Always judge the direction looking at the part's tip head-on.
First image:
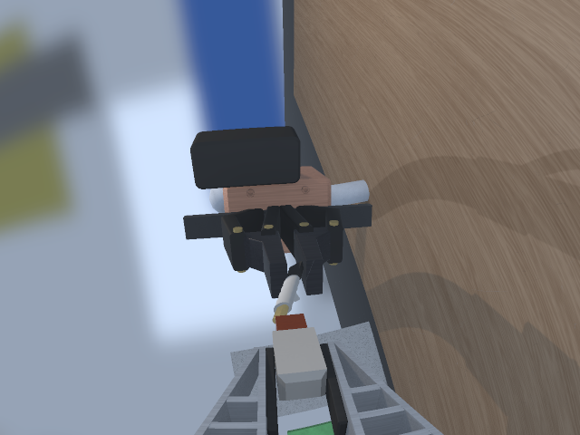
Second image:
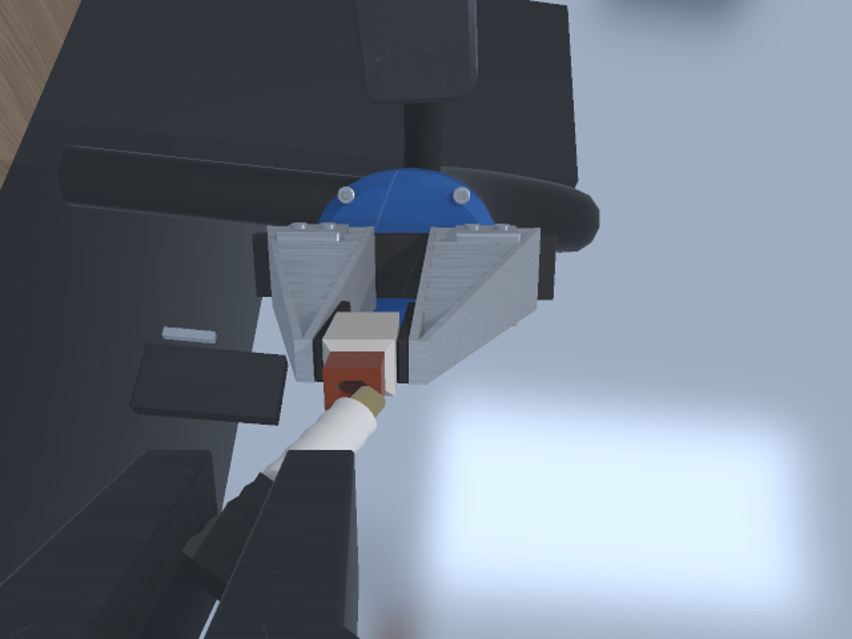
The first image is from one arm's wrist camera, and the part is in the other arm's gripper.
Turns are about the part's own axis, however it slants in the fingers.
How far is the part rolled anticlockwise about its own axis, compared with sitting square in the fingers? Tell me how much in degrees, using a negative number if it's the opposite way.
+31

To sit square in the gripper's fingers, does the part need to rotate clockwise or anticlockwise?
Clockwise
